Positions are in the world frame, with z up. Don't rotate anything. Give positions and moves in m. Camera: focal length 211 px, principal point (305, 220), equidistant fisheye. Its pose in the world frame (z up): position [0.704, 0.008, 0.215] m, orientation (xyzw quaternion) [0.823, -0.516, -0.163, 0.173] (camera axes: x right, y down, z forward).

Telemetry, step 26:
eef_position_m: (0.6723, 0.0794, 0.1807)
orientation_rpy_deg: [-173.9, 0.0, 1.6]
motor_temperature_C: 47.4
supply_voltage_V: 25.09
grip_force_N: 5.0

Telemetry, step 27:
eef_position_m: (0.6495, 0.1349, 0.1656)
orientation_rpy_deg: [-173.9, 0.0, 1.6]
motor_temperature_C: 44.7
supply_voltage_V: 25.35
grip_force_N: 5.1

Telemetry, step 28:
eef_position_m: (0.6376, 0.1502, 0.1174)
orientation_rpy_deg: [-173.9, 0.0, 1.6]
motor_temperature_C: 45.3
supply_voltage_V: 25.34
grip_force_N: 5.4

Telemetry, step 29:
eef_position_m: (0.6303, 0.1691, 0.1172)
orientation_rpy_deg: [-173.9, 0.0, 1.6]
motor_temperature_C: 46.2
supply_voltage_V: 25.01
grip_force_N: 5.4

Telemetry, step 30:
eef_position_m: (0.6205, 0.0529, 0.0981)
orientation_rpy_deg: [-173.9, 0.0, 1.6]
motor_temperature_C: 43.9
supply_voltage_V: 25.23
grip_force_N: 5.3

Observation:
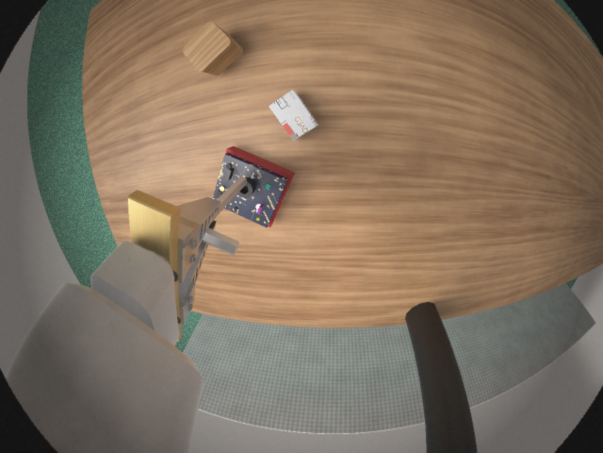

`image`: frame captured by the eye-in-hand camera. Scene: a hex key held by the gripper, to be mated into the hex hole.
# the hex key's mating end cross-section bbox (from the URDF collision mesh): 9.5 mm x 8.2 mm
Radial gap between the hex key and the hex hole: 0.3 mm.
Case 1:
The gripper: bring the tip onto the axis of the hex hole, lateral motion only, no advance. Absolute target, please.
(0.6116, 0.0500, 0.0981)

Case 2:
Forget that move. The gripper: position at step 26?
(0.6723, 0.0794, 0.1807)

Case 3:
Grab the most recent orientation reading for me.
[-173.9, 0.0, 1.6]

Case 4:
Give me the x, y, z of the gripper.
(0.6205, 0.0529, 0.0981)
